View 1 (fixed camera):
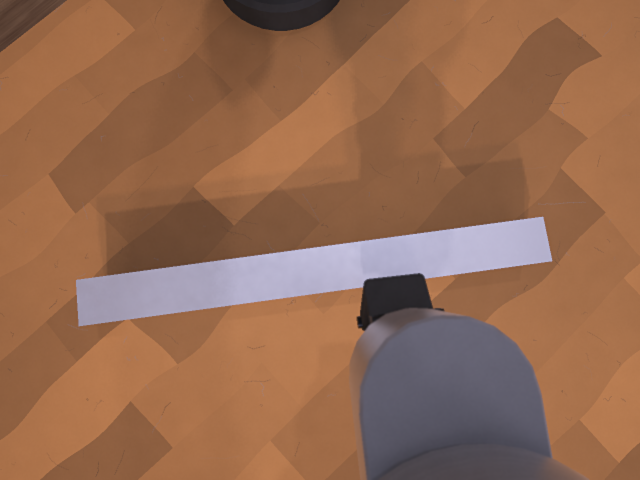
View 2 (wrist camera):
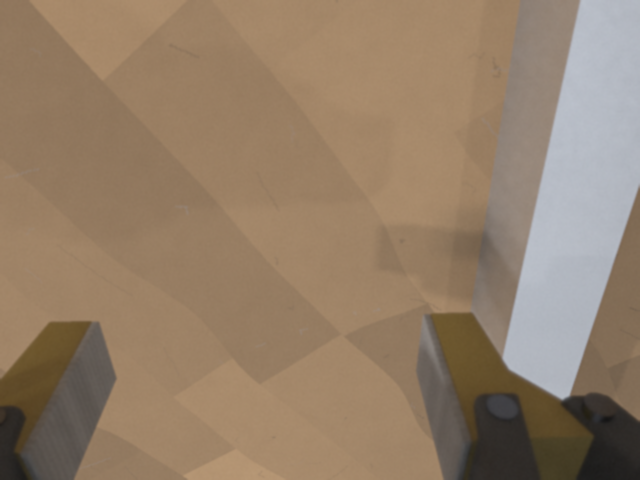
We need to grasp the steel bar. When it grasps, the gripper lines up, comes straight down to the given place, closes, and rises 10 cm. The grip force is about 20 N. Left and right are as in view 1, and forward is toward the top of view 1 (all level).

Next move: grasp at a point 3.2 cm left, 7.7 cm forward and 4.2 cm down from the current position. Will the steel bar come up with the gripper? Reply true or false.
true
